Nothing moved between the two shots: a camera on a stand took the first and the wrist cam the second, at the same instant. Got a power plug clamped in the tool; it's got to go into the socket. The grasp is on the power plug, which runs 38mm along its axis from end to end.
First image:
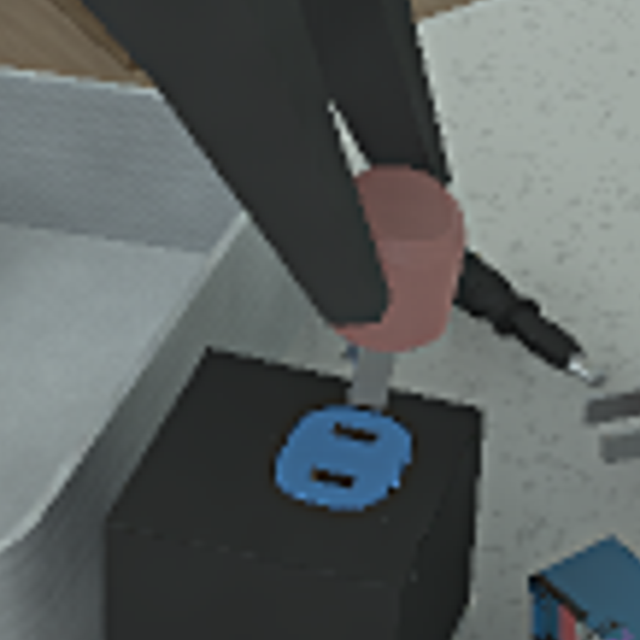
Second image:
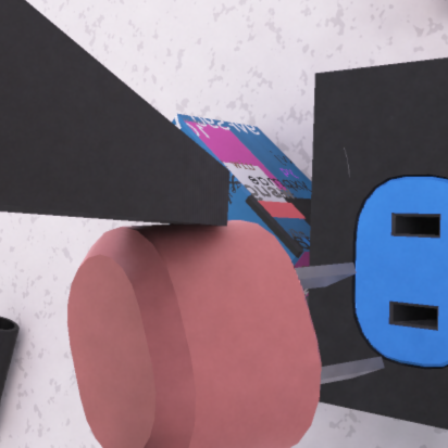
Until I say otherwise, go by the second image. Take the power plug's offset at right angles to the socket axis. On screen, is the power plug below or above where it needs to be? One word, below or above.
below
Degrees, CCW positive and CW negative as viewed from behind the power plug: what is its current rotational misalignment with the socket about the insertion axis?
21°
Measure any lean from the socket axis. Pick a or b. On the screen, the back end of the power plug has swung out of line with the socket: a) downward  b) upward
a
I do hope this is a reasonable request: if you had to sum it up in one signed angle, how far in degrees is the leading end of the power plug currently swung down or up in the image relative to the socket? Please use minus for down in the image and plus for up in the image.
+4°
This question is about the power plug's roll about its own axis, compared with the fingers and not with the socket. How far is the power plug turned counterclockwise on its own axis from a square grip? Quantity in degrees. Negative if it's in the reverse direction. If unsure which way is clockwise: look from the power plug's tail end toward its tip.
+21
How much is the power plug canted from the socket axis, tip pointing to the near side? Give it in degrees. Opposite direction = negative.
+7
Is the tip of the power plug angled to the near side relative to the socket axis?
yes
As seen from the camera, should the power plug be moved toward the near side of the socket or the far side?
near
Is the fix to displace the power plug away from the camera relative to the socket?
No
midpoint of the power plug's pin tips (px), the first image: [364, 382]
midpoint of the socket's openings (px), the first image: [343, 455]
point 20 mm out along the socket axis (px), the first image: [348, 367]
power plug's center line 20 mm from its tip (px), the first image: [384, 290]
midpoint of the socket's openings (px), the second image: [414, 270]
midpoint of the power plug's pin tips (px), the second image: [354, 320]
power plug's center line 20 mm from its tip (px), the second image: [237, 336]
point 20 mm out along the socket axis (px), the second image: [321, 270]
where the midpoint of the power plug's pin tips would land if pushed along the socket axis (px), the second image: [406, 317]
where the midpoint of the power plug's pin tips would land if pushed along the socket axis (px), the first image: [361, 434]
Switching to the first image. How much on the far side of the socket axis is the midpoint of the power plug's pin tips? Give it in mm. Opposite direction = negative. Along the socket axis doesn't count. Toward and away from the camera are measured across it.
+6.1
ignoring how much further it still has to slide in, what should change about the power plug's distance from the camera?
make it closer
